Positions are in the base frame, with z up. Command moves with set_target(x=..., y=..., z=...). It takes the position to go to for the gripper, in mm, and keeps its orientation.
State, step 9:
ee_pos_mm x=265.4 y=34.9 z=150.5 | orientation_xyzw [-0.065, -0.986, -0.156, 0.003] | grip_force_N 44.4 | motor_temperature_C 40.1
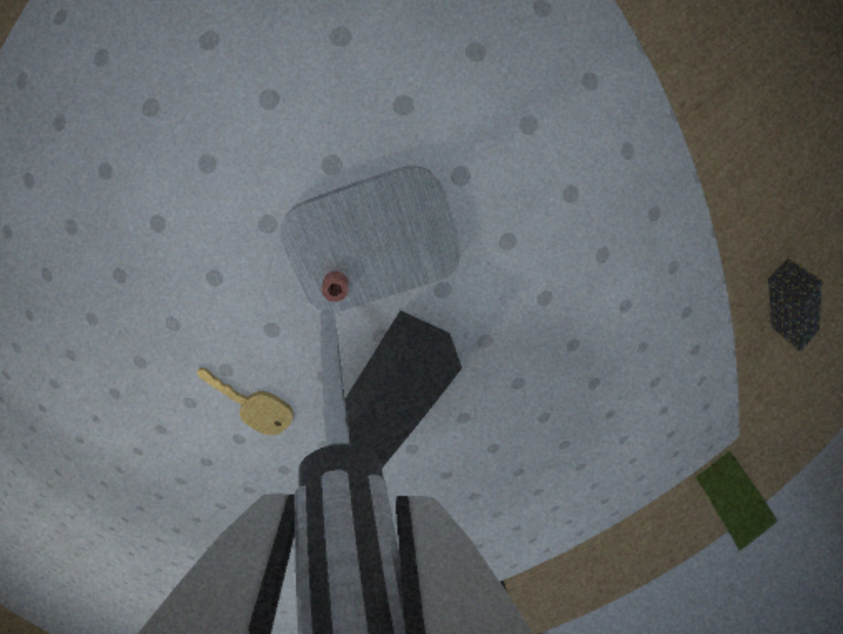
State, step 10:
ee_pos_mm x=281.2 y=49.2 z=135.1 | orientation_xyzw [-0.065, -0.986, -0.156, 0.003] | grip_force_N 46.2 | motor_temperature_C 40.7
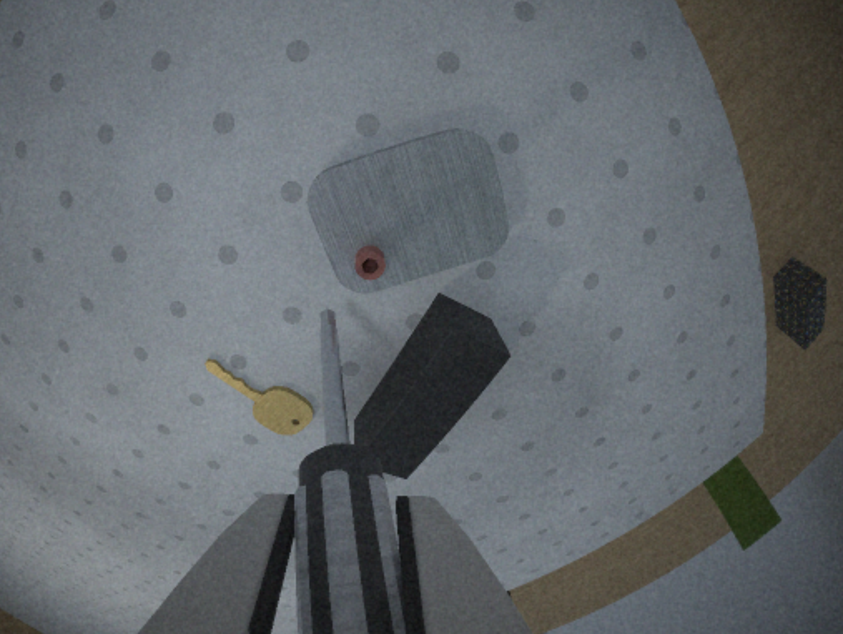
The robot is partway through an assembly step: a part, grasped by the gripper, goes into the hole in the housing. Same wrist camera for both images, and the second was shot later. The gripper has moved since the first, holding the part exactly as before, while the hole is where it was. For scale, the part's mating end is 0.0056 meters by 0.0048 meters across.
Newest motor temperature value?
40.7 C
